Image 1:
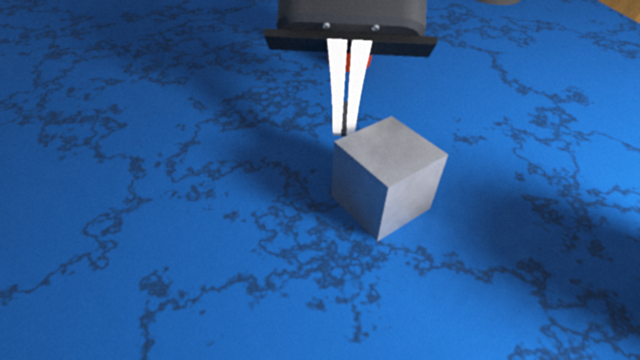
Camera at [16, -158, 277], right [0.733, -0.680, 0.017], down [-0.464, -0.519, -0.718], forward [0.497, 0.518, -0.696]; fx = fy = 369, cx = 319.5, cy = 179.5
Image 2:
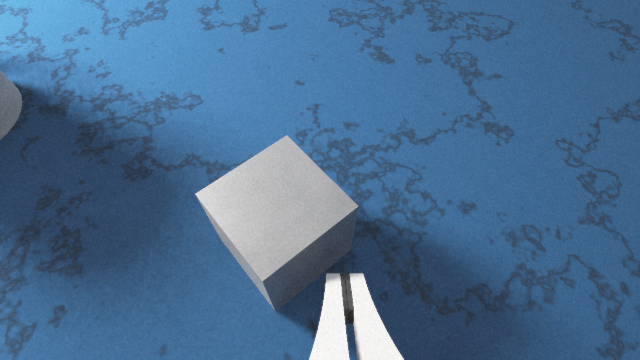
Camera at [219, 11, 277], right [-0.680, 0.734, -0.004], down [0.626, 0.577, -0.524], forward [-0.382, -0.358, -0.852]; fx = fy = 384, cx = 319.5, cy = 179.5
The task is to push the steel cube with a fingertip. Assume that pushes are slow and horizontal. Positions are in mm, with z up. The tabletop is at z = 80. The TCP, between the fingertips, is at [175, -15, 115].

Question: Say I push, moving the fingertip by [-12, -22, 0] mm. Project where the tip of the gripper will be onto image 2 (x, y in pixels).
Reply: [325, 227]

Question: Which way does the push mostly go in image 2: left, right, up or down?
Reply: up

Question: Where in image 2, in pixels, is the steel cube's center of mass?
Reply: [281, 224]

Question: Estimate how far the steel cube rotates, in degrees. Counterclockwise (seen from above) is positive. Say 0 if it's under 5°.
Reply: 12

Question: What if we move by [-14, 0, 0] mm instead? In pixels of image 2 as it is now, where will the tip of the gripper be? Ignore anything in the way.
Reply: [365, 255]
